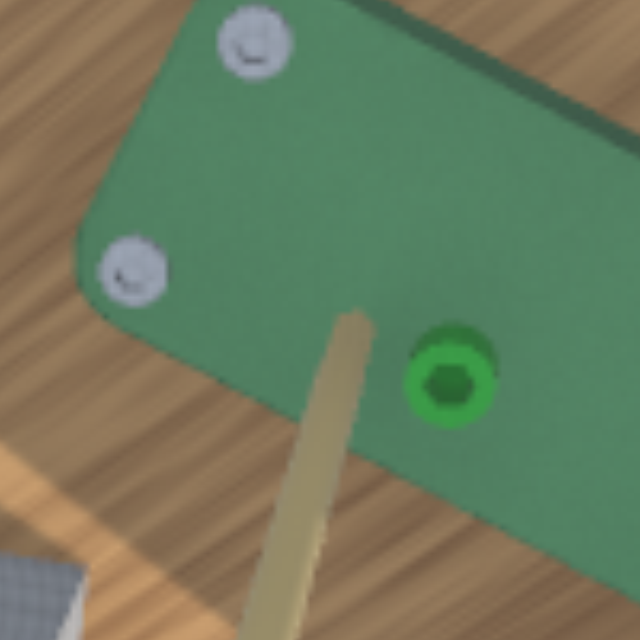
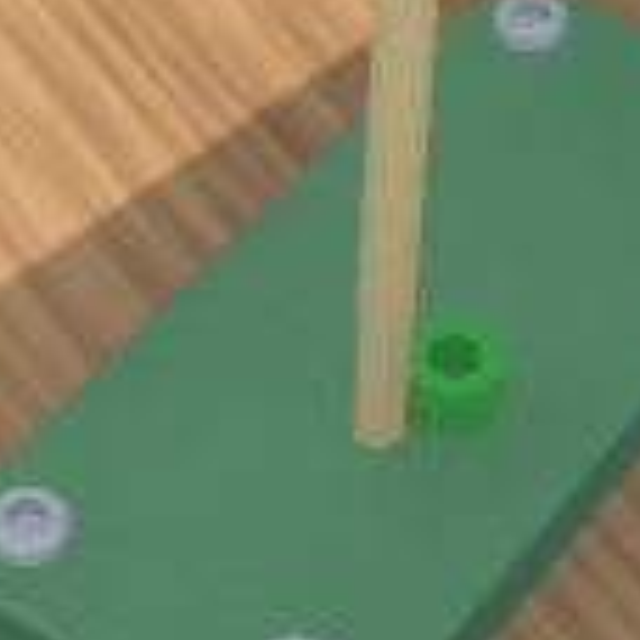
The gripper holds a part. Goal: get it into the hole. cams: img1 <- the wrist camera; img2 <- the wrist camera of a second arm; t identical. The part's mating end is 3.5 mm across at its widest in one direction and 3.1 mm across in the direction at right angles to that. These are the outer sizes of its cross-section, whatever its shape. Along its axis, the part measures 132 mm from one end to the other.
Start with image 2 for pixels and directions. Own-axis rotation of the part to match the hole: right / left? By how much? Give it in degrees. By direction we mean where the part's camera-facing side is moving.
Hard to tell from this view: somewhere between 28 deg left and 4 deg right. I'd look again from closer, or from another side.
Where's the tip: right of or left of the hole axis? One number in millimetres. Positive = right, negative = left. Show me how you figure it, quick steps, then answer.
Tip at (376, 430), hole at (453, 355)
Gap along the axis ≈ 0.2 mm
Pushed straight in, it lands at (376, 432)
Its miss has a component of 70.7 px left
Scale that way ≈ 15.52 px/mm
Offset = 70.7 / 15.52 = 4.6 mm
Answer: -4.6
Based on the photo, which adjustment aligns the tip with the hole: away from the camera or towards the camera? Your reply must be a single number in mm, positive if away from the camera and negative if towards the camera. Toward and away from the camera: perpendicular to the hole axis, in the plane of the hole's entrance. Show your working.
Image 2: tip at (376, 430), hole at (453, 355)
Image 1: tip at (353, 330), hole at (449, 385)
Let g be the gap along the axis, d the offset away from image 2's camera, and s the offset to the right in image 2
s ≈ -4.6 mm
In image 2 it looks -5.2 mm out along the axis: 0.7 g + 0.72 d + 0.01 s = -5.2
In image 1 it looks -7.9 mm across the axis (right is positive): 0.98 d + 0.18 s = -7.9
Solving: g = 0.1 mm, d = -7.2 mm
Answer: 7.2
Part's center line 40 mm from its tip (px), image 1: (293, 542)
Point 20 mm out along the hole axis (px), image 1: (430, 487)
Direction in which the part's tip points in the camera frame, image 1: [0.20, -0.45, 0.87]
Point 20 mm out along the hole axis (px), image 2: (474, 126)
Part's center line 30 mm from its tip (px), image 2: (401, 71)
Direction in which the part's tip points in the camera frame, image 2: [-0.02, 0.78, 0.63]
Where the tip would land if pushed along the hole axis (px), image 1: (354, 329)
